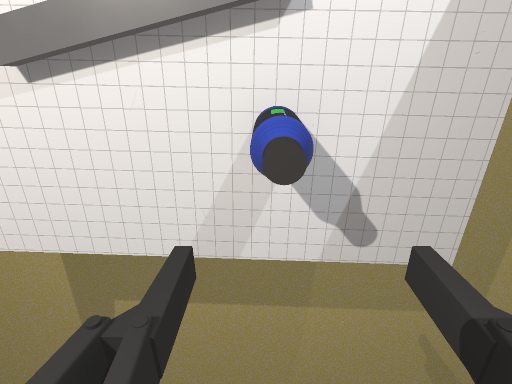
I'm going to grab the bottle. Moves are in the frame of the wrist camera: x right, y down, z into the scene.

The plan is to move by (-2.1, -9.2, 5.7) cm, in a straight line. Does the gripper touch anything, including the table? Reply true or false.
false
